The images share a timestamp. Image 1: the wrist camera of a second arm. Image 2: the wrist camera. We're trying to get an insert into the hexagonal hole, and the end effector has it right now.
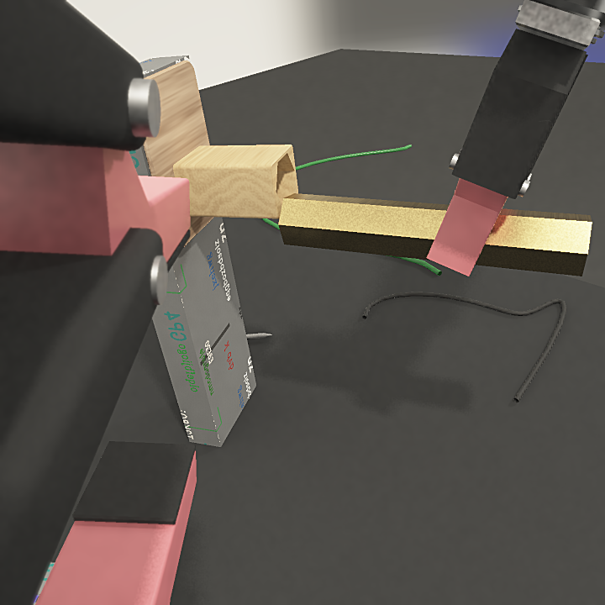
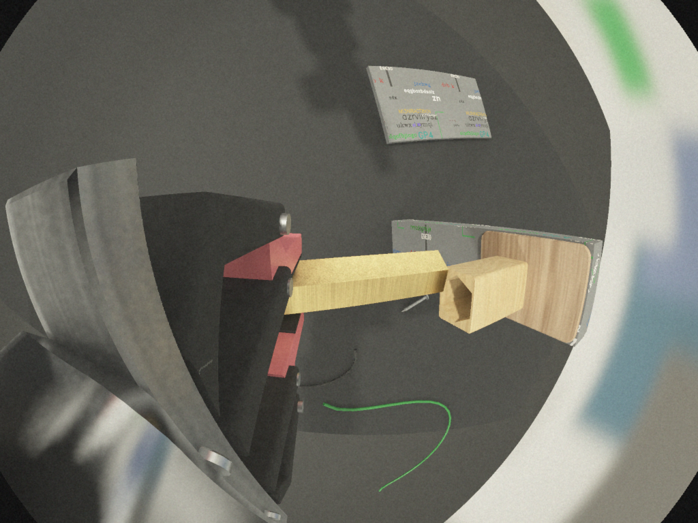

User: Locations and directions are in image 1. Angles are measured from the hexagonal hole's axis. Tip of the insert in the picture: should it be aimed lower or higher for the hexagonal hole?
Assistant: lower
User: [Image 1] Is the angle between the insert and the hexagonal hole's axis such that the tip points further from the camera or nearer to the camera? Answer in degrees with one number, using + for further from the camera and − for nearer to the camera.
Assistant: 2
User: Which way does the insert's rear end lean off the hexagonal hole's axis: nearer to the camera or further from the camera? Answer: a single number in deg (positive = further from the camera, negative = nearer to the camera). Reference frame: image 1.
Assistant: -2
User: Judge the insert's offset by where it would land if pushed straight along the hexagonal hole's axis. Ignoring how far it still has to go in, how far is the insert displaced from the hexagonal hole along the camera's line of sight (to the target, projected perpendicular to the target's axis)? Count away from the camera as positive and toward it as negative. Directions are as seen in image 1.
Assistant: -5 mm
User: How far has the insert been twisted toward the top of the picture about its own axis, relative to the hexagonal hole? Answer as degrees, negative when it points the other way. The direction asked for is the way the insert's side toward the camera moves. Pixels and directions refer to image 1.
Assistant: 13
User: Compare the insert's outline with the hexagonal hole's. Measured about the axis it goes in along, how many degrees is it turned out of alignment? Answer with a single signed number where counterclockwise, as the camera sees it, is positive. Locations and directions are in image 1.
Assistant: -13 degrees
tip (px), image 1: [289, 218]
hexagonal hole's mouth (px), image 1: [285, 181]
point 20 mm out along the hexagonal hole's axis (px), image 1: [334, 181]
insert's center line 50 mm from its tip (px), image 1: [417, 230]
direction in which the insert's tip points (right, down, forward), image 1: [-0.93, -0.13, 0.35]
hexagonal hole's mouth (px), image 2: [455, 299]
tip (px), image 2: [433, 271]
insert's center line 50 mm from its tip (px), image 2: [322, 284]
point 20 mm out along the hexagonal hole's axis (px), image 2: [418, 310]
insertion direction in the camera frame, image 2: [0.93, -0.14, 0.33]
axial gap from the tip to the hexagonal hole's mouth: 4 mm
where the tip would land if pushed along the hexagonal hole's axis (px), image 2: [439, 270]
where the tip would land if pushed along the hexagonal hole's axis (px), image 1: [280, 218]
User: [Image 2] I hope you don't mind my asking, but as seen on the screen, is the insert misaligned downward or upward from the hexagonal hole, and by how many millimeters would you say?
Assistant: Upward, 14 mm
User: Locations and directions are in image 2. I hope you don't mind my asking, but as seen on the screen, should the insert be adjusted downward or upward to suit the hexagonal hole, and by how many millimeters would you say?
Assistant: Downward, 14 mm
